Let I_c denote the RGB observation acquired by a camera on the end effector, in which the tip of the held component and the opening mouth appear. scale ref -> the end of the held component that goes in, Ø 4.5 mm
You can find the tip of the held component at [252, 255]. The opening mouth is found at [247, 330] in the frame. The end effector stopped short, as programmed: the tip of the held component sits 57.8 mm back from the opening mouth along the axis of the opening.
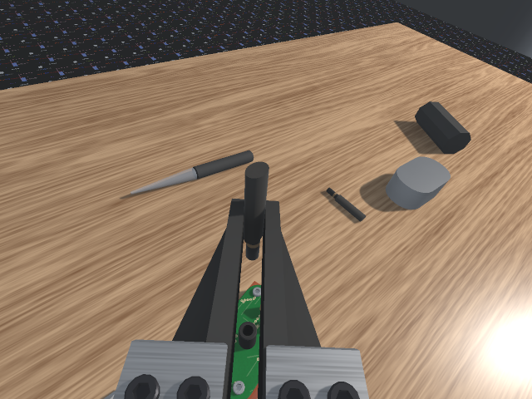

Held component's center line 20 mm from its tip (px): [254, 214]
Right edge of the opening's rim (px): [253, 330]
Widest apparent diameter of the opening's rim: 11 px
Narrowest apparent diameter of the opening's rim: 11 px
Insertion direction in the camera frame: [-0.06, 0.73, 0.68]
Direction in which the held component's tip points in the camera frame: [-0.06, 0.73, 0.68]
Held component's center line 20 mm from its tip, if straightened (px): [254, 214]
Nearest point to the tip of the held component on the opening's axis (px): [252, 257]
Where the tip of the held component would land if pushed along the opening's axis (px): [248, 327]
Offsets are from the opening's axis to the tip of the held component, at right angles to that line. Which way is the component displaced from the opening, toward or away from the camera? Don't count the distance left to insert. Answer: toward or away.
away
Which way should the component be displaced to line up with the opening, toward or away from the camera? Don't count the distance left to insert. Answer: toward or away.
toward
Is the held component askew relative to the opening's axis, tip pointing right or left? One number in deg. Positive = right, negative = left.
0
